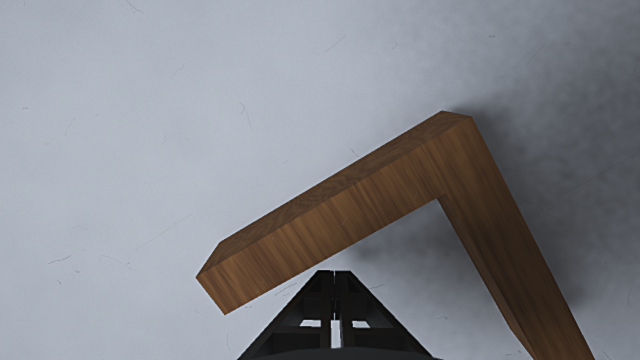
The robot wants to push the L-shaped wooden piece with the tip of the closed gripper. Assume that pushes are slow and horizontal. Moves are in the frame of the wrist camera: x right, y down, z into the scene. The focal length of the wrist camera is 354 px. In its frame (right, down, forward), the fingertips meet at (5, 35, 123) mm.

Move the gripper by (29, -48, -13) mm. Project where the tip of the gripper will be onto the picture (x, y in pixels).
(429, 138)

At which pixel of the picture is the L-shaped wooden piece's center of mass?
(413, 233)

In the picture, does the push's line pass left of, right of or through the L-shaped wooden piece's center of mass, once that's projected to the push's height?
Left of it

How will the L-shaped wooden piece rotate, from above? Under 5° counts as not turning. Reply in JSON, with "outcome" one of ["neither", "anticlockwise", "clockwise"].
{"outcome": "clockwise"}

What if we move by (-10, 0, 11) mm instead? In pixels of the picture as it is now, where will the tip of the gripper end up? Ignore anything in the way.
(305, 271)
